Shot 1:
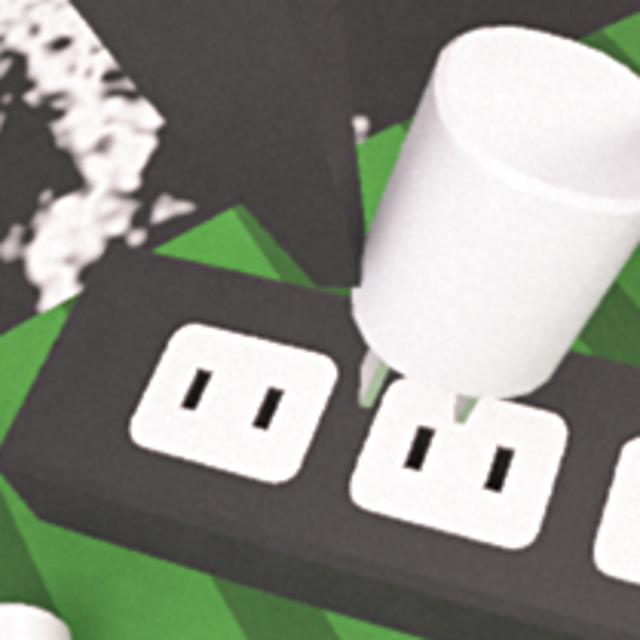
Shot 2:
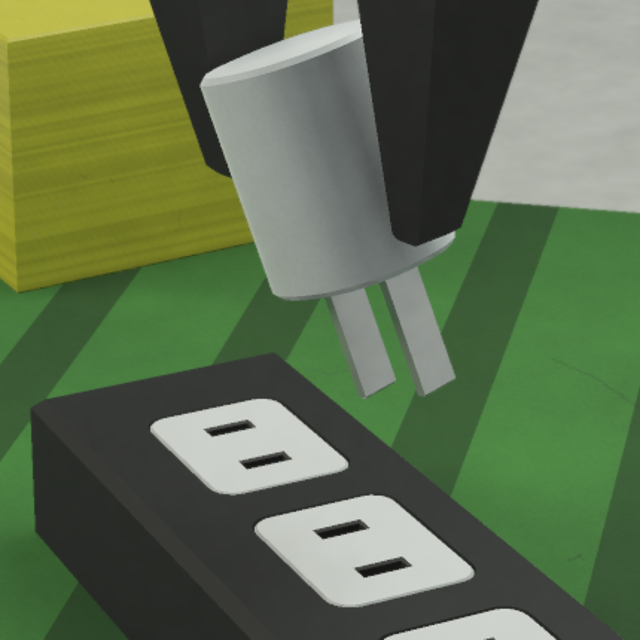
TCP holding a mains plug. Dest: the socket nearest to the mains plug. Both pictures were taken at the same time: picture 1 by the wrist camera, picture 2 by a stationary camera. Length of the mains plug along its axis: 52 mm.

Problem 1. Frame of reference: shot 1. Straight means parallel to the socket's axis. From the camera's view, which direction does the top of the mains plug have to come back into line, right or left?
Left
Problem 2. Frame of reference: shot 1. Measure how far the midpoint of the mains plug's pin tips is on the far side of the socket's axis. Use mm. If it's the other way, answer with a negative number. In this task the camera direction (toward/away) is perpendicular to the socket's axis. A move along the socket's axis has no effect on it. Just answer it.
-3.4
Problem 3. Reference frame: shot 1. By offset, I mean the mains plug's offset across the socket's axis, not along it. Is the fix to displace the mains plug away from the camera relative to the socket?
Yes
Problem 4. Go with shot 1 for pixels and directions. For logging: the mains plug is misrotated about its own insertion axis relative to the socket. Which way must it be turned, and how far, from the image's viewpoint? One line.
clockwise 16.4 degrees
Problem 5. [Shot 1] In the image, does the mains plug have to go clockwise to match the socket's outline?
Yes.
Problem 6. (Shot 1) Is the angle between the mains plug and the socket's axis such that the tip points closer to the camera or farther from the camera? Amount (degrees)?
3.4° closer
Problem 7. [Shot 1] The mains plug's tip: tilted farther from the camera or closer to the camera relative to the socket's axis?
closer
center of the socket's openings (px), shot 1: [459, 458]
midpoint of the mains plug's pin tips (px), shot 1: [412, 397]
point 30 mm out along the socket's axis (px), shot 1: [449, 353]
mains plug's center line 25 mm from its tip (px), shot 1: [474, 277]
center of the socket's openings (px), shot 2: [362, 547]
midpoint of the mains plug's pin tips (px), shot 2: [407, 390]
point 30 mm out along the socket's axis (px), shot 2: [362, 360]
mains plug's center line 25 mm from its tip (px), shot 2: [350, 226]
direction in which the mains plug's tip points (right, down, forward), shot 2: [0.33, 0.94, 0.08]
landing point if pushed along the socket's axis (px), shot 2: [406, 551]
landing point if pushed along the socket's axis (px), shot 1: [425, 483]
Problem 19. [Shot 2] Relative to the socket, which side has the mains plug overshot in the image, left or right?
Right
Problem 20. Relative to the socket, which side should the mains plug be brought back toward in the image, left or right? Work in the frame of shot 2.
Left
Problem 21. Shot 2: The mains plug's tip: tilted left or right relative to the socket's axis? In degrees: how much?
18.9° right
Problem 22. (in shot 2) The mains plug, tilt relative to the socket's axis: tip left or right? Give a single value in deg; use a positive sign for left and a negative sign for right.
-18.9
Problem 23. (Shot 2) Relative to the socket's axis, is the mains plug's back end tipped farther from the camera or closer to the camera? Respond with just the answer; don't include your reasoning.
farther
